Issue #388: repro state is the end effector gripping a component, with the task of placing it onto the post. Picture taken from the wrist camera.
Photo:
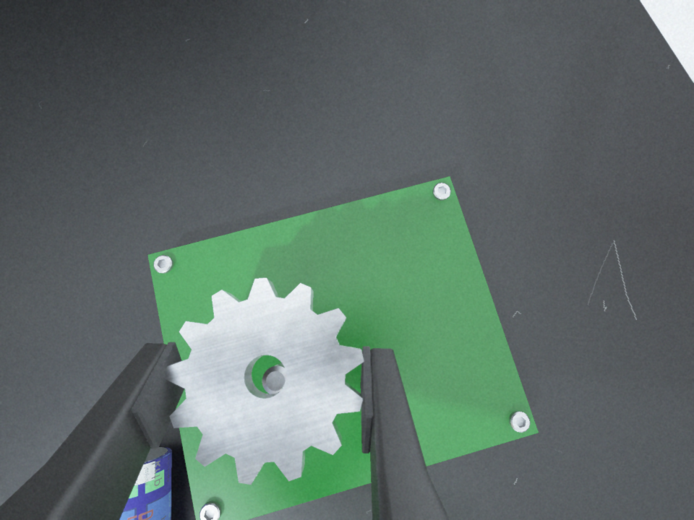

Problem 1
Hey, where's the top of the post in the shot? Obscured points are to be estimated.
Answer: (275, 381)
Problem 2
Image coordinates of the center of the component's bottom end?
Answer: (271, 373)
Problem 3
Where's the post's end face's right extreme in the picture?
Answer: (285, 381)
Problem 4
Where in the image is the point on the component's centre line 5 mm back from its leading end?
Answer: (267, 375)
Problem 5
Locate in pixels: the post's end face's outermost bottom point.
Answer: (275, 390)
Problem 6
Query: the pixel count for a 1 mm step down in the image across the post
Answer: 3.6
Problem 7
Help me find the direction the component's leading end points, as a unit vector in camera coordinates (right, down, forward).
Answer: [0.00, 0.18, 0.98]
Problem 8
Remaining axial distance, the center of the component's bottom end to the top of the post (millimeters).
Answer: Unclear from nearly end-on: probably 2 to 14 mm. A look from the side would settle it.
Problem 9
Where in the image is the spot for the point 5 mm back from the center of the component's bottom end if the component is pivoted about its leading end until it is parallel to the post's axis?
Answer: (267, 375)
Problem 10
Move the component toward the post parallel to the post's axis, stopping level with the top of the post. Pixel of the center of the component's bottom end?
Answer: (275, 371)
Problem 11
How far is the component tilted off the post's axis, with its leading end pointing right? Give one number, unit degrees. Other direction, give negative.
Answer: 0
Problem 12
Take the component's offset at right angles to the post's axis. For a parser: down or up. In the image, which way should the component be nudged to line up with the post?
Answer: down
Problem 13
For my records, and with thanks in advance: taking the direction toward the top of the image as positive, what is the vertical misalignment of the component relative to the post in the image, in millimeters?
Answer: +2.6 mm
